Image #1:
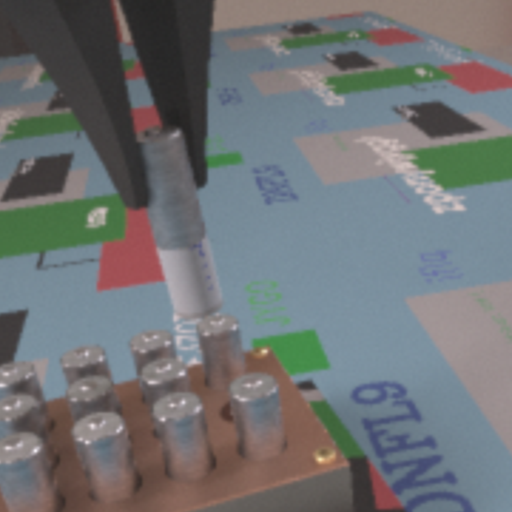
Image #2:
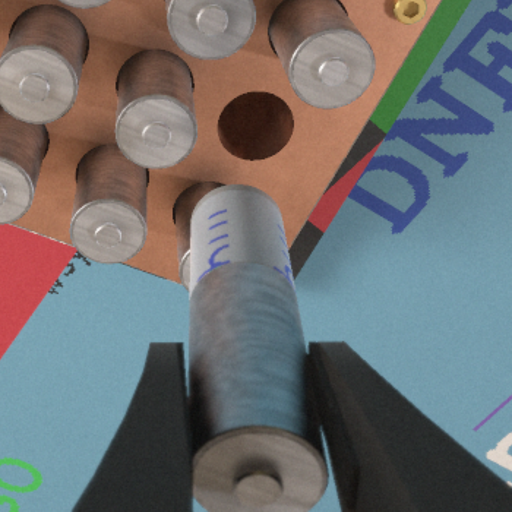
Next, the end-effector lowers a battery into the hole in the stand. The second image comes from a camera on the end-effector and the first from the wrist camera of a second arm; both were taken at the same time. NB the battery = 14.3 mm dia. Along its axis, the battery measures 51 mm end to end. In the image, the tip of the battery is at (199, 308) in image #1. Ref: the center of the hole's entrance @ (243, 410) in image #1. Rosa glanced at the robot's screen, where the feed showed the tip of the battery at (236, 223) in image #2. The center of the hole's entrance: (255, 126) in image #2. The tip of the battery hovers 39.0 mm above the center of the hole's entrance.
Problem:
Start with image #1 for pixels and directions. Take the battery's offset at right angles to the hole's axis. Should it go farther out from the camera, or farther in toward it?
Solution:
Farther out from the camera, 3.0 mm.
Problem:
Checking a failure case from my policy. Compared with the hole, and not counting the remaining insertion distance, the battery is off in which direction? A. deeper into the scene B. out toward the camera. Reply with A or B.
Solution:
B
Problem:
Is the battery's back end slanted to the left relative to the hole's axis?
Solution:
yes
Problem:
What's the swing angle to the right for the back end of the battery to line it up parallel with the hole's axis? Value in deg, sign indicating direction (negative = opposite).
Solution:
3
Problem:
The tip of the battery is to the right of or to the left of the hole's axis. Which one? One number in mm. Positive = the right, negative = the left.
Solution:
-7.6
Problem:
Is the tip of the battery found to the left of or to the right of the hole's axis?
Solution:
left
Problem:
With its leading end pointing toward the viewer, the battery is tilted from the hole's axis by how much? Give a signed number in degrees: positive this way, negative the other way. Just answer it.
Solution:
-1
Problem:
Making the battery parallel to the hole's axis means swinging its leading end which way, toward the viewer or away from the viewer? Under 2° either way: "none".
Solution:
none
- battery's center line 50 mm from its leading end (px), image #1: (153, 133)
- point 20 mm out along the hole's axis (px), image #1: (234, 356)
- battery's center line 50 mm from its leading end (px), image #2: (257, 480)
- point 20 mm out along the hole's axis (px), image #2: (269, 173)
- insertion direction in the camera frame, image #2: [0.00, -0.46, 0.89]
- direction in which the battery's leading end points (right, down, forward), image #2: [0.06, -0.45, 0.89]
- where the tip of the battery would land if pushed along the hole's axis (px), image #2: (216, 119)
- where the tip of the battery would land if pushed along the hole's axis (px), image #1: (220, 419)
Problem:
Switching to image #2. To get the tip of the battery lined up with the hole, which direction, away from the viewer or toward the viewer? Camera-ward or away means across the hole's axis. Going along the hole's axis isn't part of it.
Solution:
away
